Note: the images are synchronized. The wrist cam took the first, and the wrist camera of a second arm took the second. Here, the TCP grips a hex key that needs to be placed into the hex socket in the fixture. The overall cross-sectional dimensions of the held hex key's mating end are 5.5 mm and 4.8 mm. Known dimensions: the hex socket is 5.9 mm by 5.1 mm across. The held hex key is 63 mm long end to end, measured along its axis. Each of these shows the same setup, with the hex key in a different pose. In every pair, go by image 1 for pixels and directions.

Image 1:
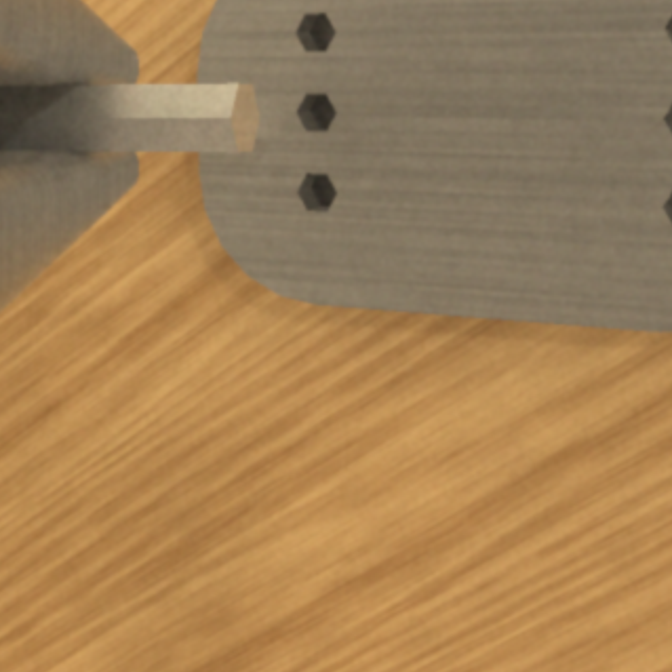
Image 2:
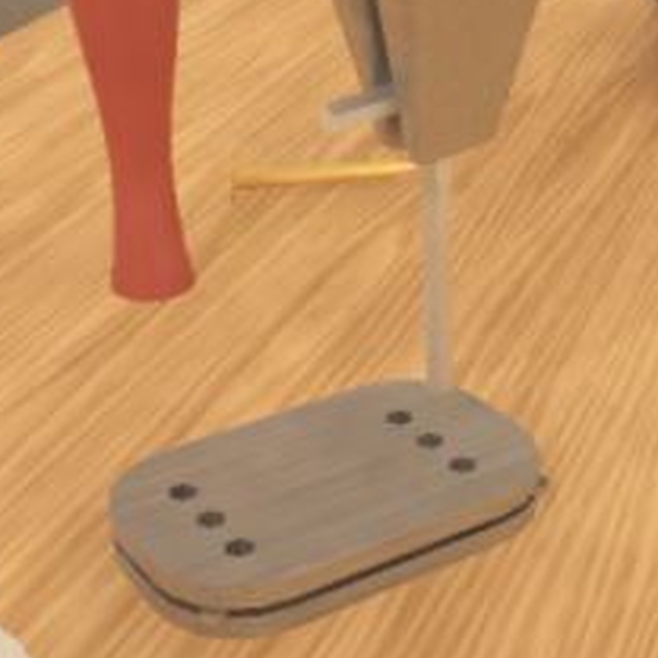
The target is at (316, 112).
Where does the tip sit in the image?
(266, 117)
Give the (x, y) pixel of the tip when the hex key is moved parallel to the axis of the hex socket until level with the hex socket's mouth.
(302, 112)
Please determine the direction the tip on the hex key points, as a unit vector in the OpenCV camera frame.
[0.29, 0.00, 0.96]

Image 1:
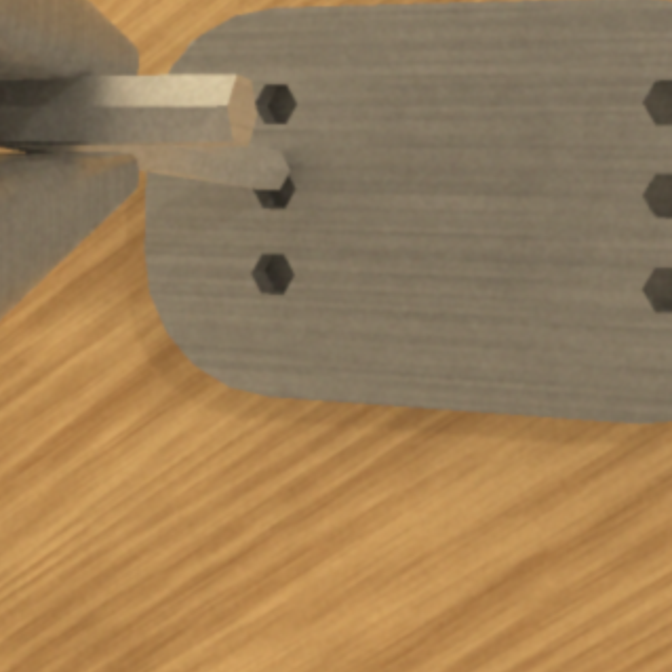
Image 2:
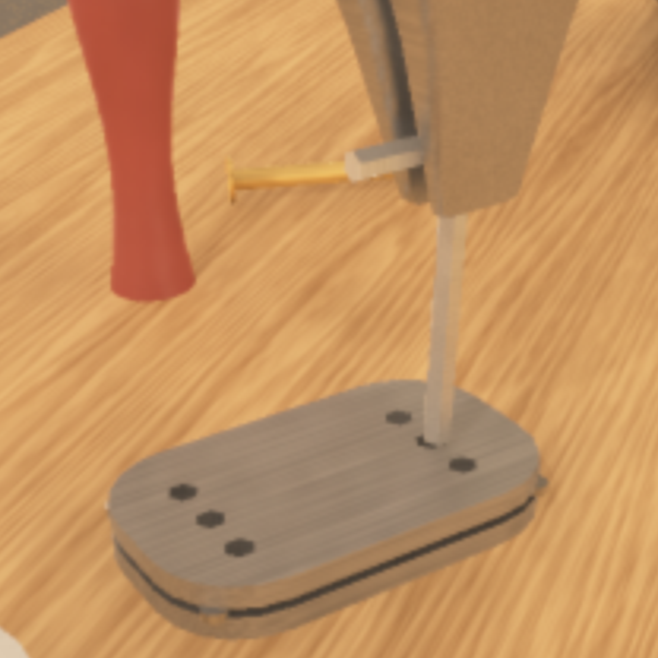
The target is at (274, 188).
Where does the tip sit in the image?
(270, 170)
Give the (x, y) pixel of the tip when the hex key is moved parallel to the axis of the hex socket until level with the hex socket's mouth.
(274, 170)
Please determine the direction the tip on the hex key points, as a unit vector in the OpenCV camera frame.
[0.30, 0.12, 0.95]

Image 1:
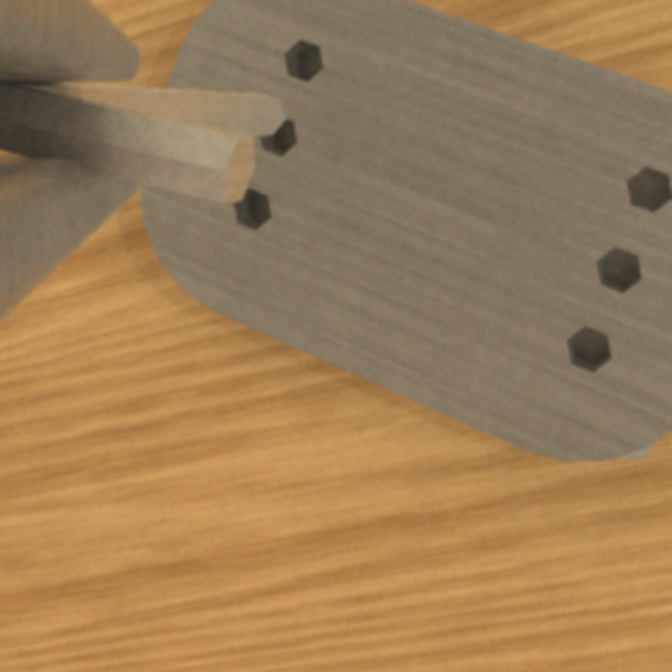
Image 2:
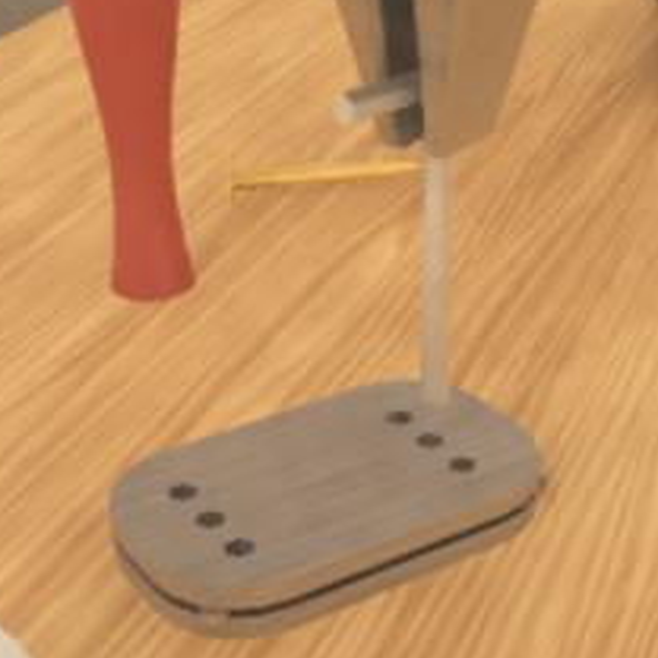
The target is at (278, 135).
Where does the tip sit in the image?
(266, 114)
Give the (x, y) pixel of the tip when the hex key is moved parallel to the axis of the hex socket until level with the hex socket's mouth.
(296, 114)
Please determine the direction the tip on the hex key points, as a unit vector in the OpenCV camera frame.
[0.29, 0.00, 0.96]

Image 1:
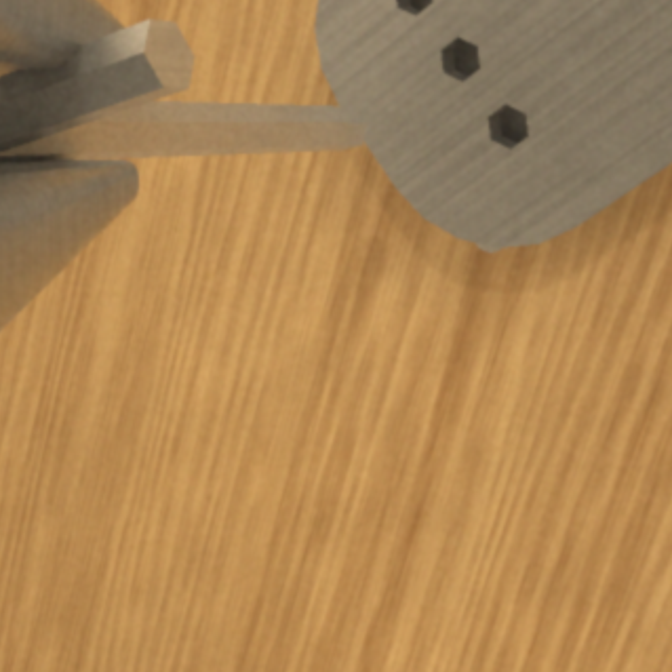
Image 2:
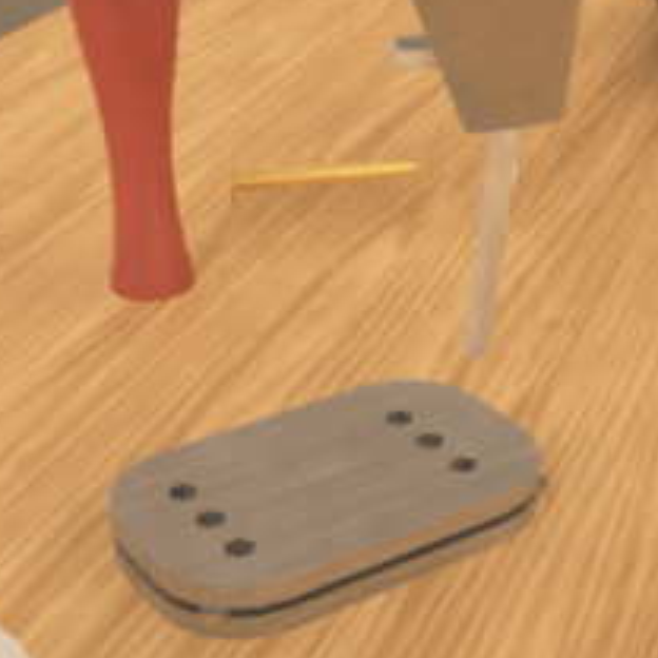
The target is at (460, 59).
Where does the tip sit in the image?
(350, 128)
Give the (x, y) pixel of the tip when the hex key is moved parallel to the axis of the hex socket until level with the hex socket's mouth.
(399, 115)
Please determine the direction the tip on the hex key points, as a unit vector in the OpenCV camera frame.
[0.50, 0.01, 0.87]
